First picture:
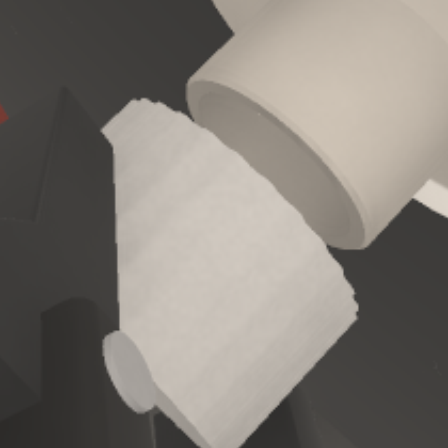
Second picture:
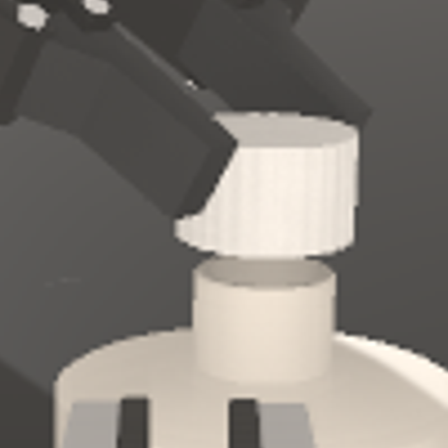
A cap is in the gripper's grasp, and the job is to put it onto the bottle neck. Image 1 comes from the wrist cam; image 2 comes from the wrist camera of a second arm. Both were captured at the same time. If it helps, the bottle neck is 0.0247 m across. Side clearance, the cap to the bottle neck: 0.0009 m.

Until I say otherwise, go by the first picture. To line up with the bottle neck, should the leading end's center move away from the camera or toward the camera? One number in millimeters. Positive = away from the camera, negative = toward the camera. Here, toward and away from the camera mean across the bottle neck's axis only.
0

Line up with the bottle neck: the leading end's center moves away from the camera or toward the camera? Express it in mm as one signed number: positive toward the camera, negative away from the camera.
0
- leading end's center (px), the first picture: (235, 211)
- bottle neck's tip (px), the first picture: (270, 166)
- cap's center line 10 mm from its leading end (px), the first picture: (165, 281)
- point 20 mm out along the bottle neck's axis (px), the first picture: (134, 305)
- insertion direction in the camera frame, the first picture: [0.71, -0.67, 0.21]
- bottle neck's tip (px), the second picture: (265, 270)
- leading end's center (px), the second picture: (264, 234)
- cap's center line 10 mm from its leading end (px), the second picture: (266, 178)
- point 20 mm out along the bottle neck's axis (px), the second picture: (268, 157)
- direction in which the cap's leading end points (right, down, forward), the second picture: [-0.02, 0.95, 0.31]
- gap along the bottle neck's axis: 6 mm
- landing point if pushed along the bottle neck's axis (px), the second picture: (263, 269)
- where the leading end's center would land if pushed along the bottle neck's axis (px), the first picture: (275, 170)

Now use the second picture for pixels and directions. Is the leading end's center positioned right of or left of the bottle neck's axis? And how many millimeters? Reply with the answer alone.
0 mm

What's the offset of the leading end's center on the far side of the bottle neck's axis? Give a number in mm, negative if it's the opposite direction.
1
